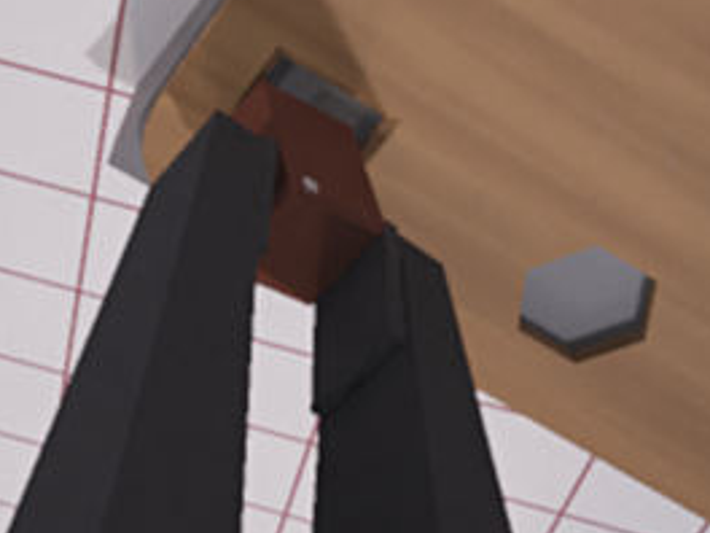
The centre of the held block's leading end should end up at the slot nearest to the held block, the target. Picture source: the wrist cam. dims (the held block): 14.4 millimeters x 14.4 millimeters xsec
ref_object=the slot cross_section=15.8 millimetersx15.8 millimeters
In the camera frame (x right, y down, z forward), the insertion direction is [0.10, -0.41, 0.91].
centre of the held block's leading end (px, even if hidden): [271, 138]
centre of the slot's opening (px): [300, 136]
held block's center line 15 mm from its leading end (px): [292, 220]
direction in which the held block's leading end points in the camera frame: [-0.13, -0.54, 0.83]
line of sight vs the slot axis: 31°
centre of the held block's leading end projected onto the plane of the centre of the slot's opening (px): [272, 130]
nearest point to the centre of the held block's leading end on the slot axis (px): [299, 144]

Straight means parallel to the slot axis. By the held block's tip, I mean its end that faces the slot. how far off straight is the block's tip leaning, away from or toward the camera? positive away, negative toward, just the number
-8°

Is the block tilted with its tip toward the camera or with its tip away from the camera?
It's tilted 8° with its tip toward the camera.

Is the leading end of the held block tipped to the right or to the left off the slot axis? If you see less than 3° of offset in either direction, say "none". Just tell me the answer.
left

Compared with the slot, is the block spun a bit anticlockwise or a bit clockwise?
clockwise

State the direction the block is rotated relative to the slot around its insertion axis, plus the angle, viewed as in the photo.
clockwise, 4°
